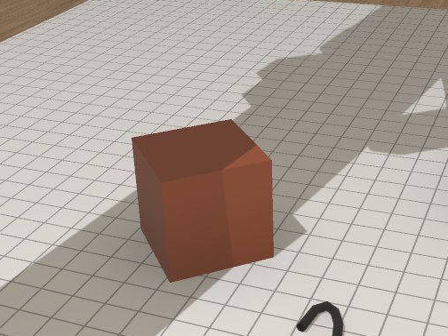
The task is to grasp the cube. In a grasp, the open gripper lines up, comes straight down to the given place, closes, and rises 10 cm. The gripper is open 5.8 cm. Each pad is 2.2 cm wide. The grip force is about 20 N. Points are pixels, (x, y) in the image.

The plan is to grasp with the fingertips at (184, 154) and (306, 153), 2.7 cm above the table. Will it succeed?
No.
